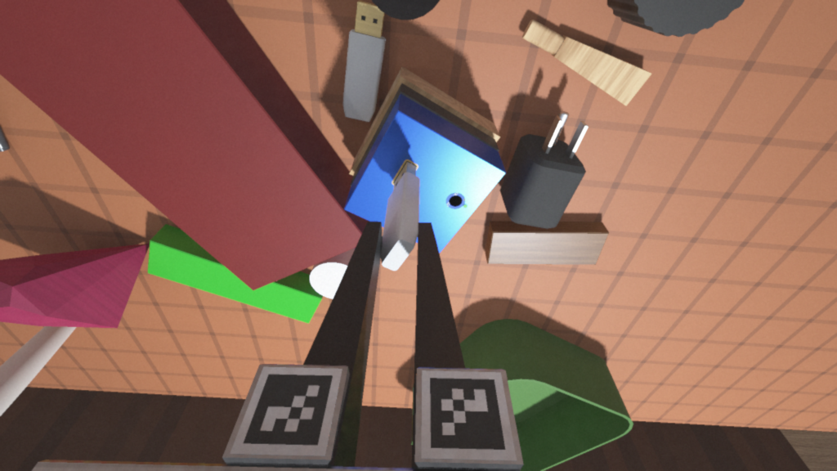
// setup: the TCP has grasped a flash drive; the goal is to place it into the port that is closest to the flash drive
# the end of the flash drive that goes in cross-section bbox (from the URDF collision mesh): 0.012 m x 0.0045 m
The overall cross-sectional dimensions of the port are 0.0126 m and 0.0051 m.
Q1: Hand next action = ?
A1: It's lined up and straight, so push it straight in.
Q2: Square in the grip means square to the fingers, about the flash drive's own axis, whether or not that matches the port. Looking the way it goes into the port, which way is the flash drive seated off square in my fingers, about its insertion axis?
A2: Clockwise
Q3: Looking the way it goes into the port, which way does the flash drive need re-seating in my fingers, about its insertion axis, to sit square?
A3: Counterclockwise
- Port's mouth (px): (404, 174)
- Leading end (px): (405, 174)
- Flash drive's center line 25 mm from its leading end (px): (402, 207)
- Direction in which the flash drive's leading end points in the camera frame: [0.02, -0.63, 0.78]
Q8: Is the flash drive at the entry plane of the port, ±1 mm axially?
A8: Yes
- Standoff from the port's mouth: 0.2 mm
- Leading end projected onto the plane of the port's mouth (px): (405, 174)
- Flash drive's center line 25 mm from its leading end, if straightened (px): (402, 207)
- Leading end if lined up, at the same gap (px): (404, 174)
